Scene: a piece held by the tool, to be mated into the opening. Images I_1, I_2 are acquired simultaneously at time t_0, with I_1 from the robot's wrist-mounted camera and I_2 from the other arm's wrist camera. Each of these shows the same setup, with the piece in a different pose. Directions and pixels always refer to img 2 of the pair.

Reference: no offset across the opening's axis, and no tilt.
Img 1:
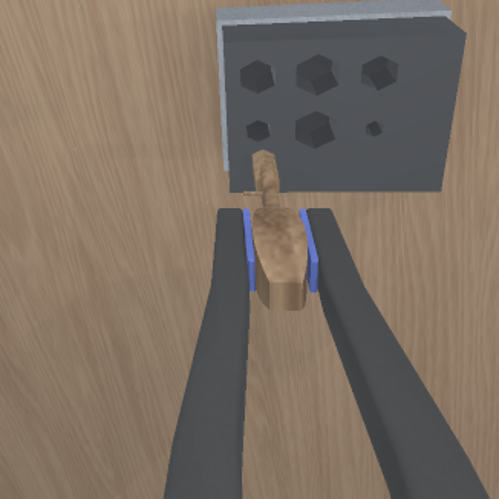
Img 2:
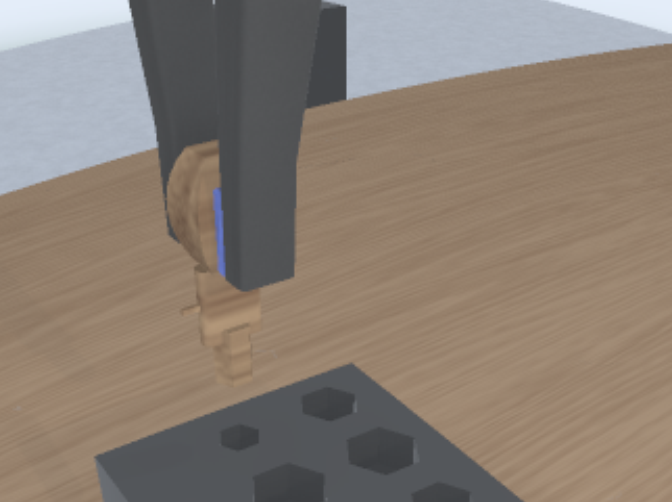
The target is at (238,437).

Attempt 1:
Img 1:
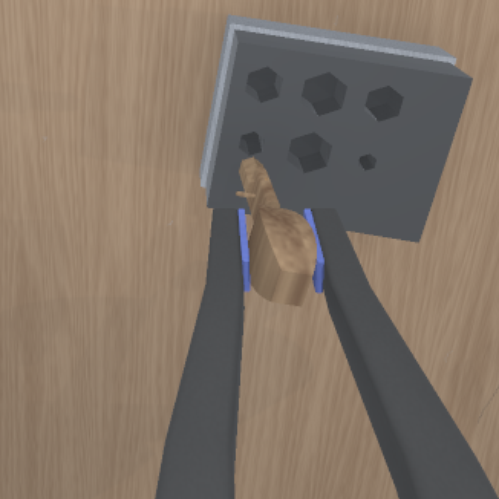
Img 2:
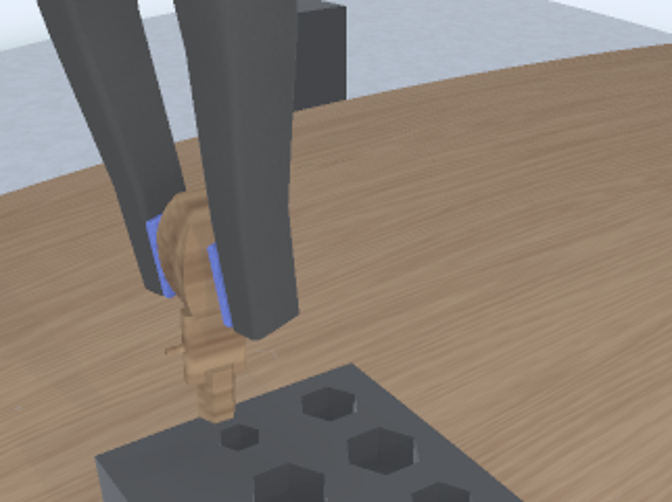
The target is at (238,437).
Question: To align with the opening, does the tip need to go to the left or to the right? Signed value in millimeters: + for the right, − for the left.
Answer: +4.3

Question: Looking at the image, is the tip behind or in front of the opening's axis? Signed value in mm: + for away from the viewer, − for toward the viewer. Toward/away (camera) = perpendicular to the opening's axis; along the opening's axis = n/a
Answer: -1.4

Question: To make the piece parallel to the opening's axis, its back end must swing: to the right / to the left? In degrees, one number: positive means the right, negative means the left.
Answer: -2.2
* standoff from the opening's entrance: 8.5 mm

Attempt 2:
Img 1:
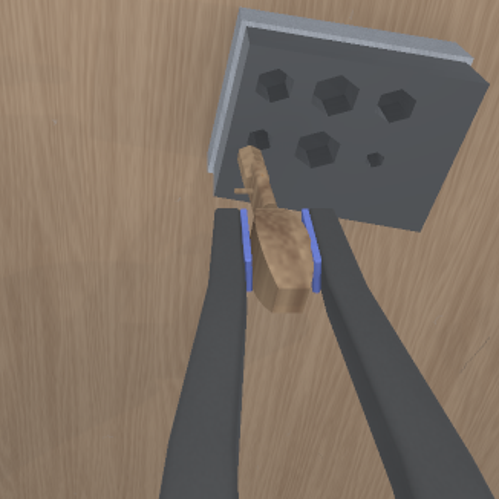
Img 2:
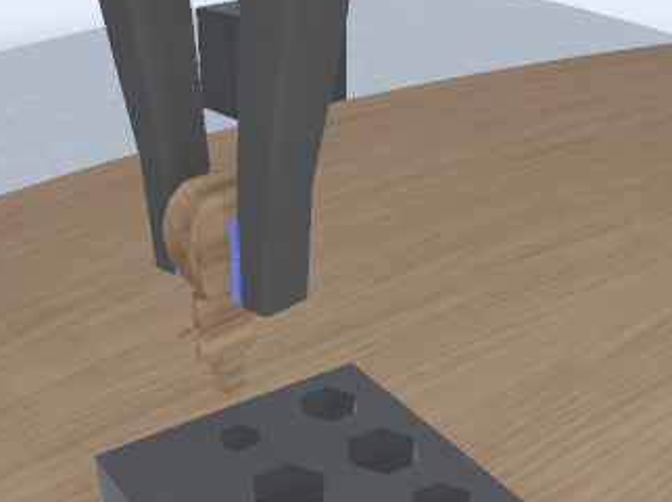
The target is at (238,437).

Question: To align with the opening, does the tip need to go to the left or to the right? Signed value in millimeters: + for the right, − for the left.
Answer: +1.5

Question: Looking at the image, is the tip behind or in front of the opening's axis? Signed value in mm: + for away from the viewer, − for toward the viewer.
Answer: +5.3

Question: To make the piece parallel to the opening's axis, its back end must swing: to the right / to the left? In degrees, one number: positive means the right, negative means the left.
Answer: -0.7
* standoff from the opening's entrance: 10.4 mm

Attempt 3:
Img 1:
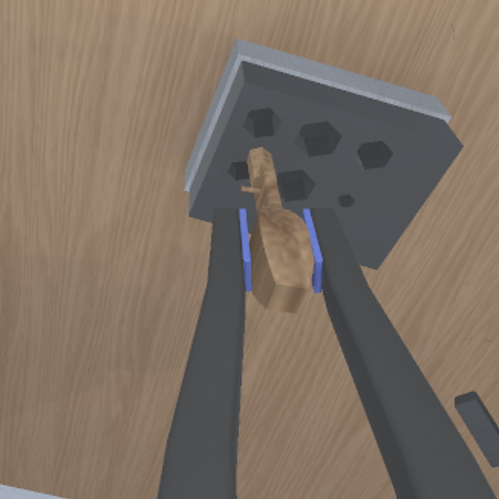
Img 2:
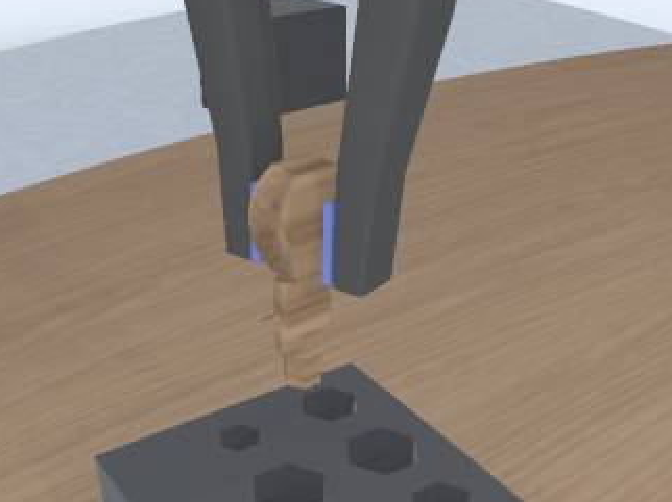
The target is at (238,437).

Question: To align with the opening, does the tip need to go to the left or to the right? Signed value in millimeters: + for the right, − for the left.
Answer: -14.8

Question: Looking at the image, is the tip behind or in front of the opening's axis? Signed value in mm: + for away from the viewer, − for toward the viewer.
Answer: +7.7

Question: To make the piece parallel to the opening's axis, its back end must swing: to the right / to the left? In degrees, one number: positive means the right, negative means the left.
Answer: -1.3
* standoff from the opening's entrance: 9.7 mm

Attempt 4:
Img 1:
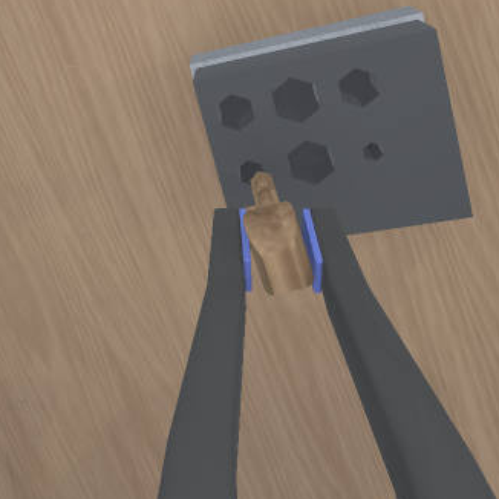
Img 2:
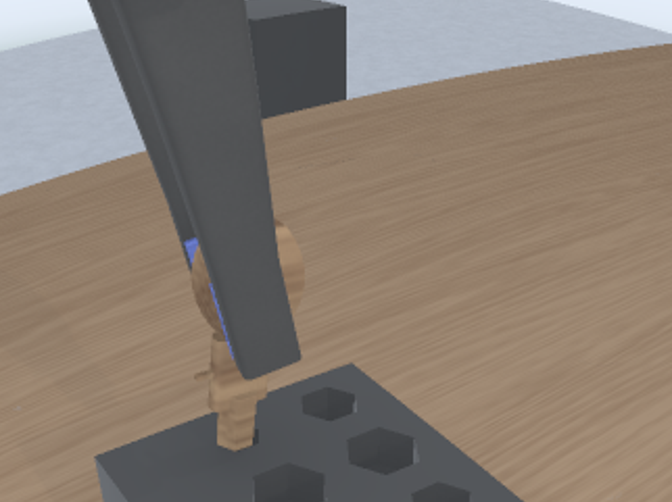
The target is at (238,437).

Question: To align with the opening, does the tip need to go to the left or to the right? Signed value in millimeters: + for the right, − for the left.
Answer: +1.1

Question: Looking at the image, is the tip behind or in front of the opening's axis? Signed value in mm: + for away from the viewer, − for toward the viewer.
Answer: -4.1

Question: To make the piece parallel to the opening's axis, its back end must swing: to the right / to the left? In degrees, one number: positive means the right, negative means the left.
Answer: -7.2
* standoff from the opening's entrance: 2.6 mm

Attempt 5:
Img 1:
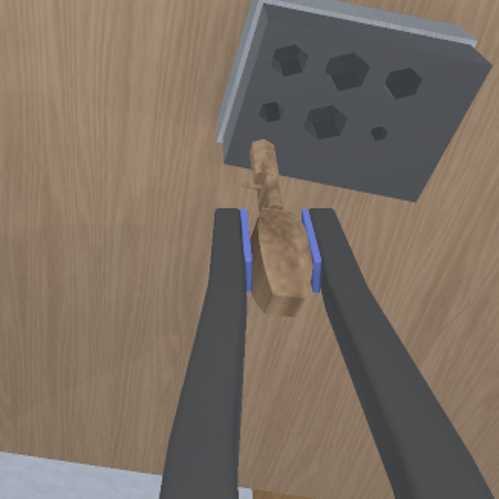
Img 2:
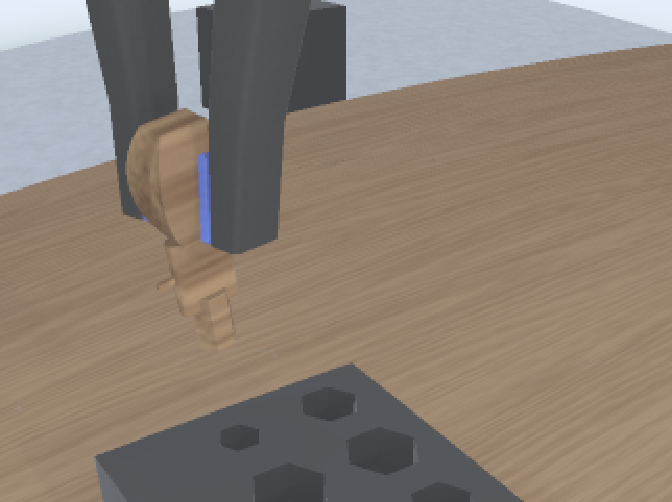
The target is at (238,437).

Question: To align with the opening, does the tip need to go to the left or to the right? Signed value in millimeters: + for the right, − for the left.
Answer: +2.9

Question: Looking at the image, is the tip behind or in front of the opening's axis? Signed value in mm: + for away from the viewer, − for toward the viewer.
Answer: +5.7

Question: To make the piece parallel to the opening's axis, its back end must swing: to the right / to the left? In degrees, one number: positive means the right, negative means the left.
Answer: +5.9
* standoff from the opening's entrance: 21.9 mm
